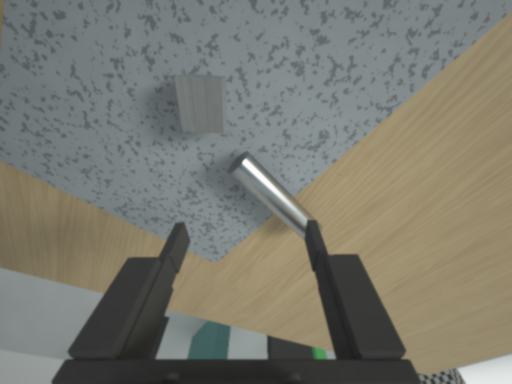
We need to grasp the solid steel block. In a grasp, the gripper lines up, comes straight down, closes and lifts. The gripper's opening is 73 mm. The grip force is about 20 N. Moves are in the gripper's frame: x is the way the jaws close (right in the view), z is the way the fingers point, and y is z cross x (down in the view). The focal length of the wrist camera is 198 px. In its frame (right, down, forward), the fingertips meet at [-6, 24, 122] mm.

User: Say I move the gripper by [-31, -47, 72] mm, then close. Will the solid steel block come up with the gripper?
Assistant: Yes
